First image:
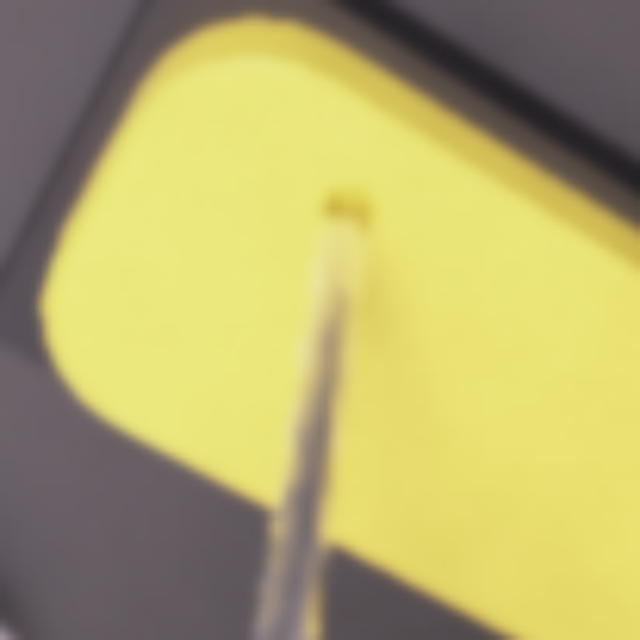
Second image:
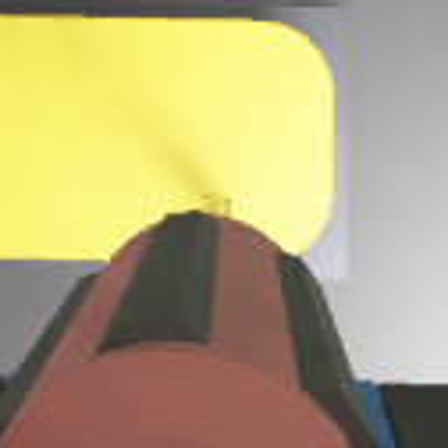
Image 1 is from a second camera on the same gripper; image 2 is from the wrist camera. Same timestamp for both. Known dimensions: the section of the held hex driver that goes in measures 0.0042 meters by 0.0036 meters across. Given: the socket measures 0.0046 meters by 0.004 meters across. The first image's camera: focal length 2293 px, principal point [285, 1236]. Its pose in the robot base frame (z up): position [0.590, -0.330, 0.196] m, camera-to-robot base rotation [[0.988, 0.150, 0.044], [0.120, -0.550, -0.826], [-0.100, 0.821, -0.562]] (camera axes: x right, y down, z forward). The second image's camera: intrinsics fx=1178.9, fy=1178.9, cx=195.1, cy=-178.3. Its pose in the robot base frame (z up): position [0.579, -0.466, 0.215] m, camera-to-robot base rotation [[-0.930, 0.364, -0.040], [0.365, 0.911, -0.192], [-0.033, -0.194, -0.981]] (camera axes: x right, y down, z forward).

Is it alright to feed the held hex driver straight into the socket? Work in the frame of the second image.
Yes. It's lined up and straight, so slide it straight in.
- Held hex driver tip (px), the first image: [344, 239]
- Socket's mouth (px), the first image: [348, 212]
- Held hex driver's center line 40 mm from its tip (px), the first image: [299, 544]
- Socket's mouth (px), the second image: [216, 207]
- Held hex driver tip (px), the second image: [216, 210]
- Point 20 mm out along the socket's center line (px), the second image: [214, 224]
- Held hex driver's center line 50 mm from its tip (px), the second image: [209, 265]
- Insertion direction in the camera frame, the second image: [0.03, 0.19, 0.98]
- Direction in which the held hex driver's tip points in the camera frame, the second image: [0.03, 0.19, 0.98]
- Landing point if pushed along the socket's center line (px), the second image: [216, 207]
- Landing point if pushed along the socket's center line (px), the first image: [348, 212]
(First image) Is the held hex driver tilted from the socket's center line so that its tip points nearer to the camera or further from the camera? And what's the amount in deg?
0°
